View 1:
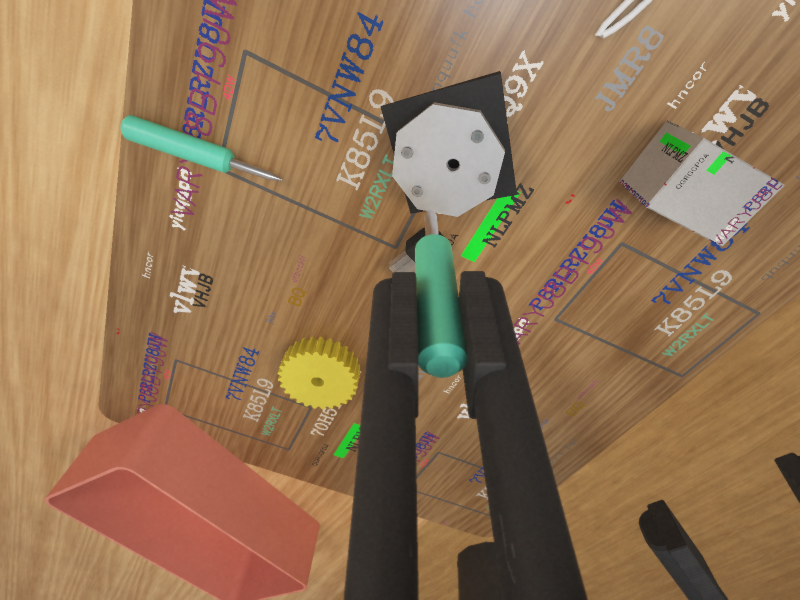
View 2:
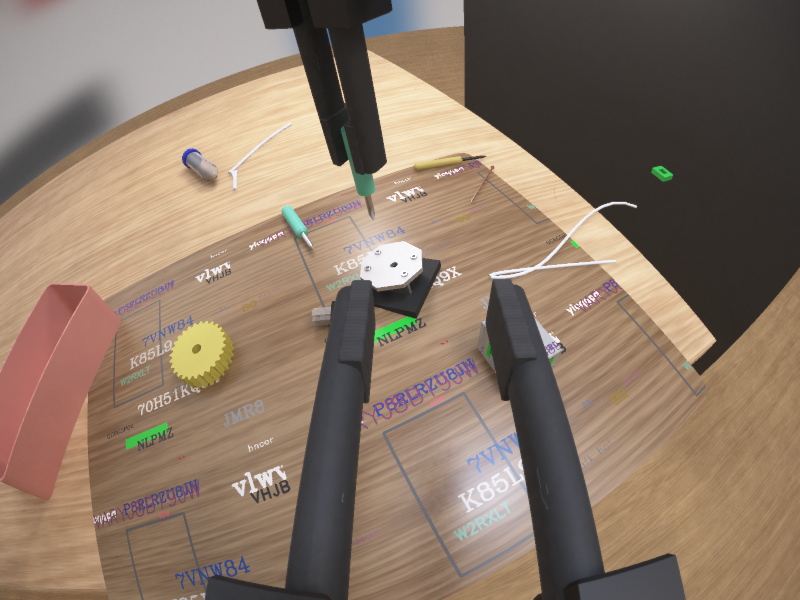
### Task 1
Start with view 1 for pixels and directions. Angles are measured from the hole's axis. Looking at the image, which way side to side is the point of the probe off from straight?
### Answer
Left

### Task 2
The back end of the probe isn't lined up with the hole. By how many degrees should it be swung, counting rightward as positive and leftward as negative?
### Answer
-11°

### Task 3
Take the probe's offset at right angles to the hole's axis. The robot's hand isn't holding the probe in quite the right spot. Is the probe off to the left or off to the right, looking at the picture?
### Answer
It's off to the left.

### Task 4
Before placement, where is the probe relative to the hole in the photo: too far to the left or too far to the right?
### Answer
It's too far to the left.

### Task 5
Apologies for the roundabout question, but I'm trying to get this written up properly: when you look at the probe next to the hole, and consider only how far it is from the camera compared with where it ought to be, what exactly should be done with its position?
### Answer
Move it closer to the camera

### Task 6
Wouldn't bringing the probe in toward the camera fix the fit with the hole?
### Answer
Yes
